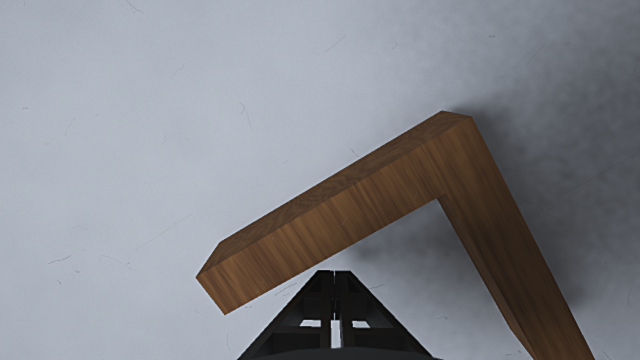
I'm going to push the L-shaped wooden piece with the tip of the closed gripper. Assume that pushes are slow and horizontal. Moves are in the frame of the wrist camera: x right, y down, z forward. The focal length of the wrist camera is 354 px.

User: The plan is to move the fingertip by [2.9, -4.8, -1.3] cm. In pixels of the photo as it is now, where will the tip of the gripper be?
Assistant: [429, 138]

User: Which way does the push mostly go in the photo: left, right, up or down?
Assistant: up

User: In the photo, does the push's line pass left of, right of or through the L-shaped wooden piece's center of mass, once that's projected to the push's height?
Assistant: Left of it

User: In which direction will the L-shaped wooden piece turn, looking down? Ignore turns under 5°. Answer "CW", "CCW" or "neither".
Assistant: CW

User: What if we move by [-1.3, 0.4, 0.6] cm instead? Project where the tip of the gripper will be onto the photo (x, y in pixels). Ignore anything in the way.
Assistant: [298, 287]
